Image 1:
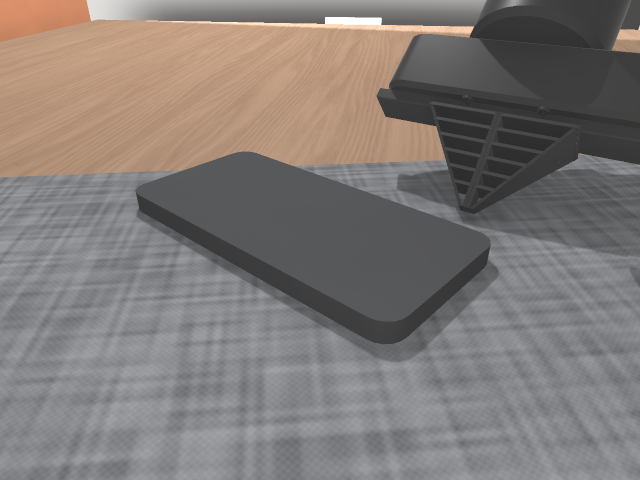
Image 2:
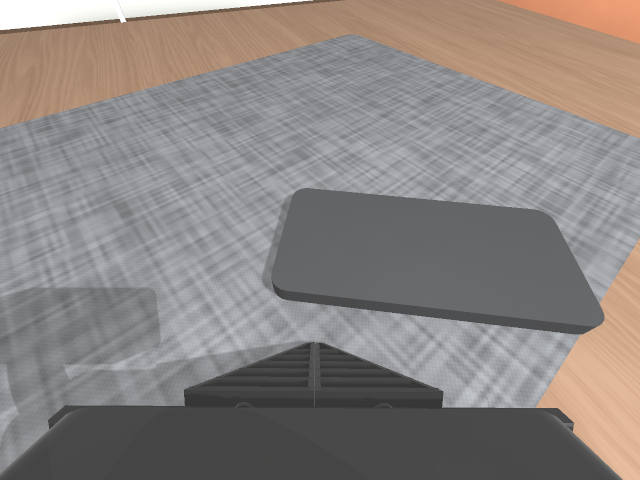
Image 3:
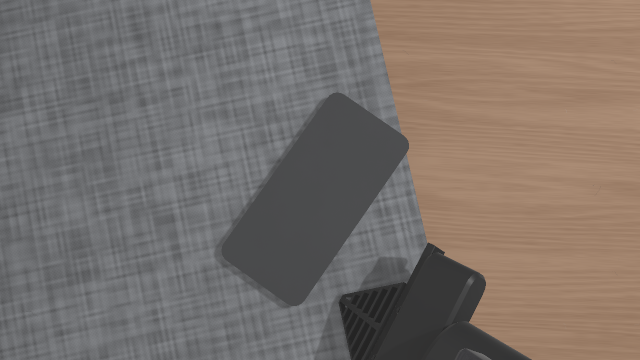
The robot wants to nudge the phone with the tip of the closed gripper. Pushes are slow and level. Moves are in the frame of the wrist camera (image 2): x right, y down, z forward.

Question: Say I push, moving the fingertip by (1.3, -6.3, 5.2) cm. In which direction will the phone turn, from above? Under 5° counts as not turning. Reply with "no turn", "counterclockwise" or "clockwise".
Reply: clockwise

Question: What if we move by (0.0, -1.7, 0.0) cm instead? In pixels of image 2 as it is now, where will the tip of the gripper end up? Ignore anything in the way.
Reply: (314, 306)

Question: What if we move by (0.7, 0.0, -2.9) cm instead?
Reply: (335, 382)
